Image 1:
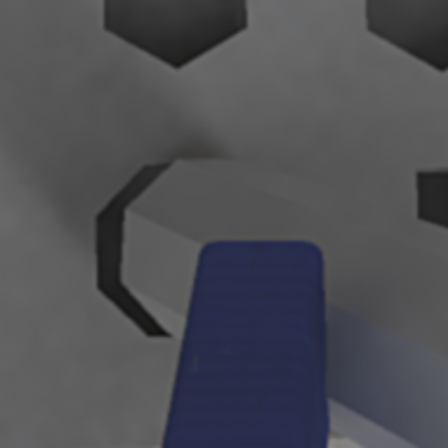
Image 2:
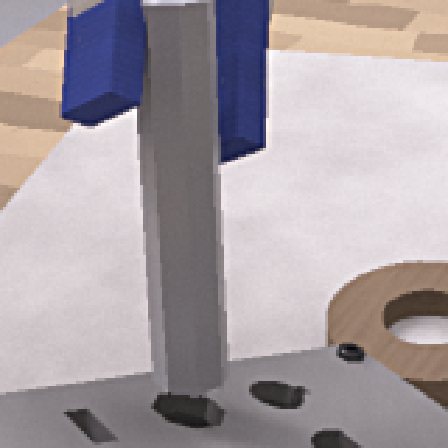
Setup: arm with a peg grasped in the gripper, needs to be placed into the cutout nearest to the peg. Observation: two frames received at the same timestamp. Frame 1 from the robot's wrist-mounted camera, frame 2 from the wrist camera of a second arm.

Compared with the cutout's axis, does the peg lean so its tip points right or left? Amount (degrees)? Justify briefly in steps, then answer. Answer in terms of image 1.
Tip at (204, 244)
30 mm back along its center line: (346, 309)
If it were straight, that would be at (275, 223)
The difference has a component of 74.4 px right
At about 15.33 px/mm, that's 74.4 / 15.33 = 4.9 mm
Its rear end leans asin(4.9 / 30) = 9° that way, so its tip points left
Answer: left, 9°
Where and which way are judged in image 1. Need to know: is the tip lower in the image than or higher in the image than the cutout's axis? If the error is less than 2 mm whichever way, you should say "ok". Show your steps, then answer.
Tip at (204, 244), cutout at (182, 249)
Gap along the axis ≈ 5.9 mm
Pushed straight in, it lands at (192, 248)
Its miss has a component of 1.7 px toward the top of the picture
Scale that way ≈ 12.96 px/mm
Offset = 1.7 / 12.96 = 0.1 mm
Answer: ok
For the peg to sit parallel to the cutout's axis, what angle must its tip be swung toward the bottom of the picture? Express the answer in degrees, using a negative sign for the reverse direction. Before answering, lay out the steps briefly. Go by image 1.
Tip at (204, 244)
30 mm back along its center line: (346, 309)
If it were straight, that would be at (275, 223)
The difference has a component of 85.1 px toward the bottom of the picture
At about 15.67 px/mm, that's 85.1 / 15.67 = 5.4 mm
Its rear end leans asin(5.4 / 30) = 10° that way, so its tip points toward the top of the picture
Answer: 10
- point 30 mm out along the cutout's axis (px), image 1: (247, 229)
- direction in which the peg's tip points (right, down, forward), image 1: [-0.41, -0.05, 0.91]
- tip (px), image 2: (191, 382)
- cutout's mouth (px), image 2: (189, 409)
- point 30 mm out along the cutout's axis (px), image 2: (219, 262)
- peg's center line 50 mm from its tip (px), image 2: (177, 113)
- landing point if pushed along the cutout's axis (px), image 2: (185, 410)
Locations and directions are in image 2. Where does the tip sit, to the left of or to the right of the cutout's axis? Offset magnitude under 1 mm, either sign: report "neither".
neither
